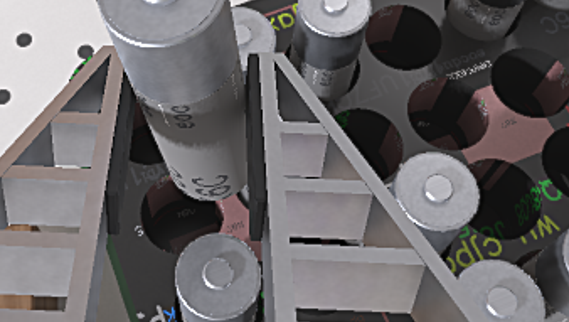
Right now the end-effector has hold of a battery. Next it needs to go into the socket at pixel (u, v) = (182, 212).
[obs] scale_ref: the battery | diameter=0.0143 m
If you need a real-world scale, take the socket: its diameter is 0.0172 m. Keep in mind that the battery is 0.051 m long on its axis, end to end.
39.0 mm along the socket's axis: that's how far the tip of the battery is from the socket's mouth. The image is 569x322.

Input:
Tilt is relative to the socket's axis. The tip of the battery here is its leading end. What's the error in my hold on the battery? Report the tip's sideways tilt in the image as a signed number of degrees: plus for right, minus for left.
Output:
5.8°

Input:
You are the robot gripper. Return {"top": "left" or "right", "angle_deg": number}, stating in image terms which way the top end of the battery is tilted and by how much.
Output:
{"top": "left", "angle_deg": 5.8}

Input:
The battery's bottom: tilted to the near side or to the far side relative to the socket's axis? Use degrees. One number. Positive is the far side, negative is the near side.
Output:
-0.7

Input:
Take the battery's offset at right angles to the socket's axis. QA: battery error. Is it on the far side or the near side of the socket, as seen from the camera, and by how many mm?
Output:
Near side, 4.2 mm

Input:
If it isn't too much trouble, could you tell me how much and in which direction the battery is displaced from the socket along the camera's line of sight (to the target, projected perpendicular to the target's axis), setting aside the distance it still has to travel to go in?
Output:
4.2 mm toward the camera

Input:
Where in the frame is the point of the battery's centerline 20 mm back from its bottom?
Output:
(196, 105)

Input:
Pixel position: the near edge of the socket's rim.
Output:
(185, 254)

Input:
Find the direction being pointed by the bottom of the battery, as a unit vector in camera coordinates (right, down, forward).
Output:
[0.14, 0.49, 0.86]

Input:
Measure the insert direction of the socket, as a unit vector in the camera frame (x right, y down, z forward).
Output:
[0.04, 0.49, 0.87]

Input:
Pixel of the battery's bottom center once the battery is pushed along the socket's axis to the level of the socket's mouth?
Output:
(214, 230)

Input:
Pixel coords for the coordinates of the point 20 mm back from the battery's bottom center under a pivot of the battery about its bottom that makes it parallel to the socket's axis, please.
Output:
(211, 105)
